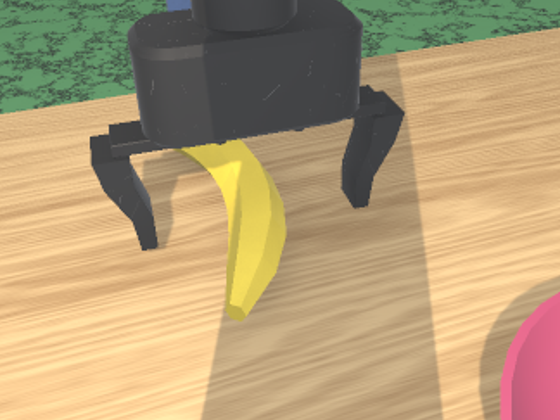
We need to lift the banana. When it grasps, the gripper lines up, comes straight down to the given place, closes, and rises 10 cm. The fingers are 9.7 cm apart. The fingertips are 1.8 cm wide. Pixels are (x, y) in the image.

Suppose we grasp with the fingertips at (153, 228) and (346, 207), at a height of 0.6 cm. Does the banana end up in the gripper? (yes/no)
yes
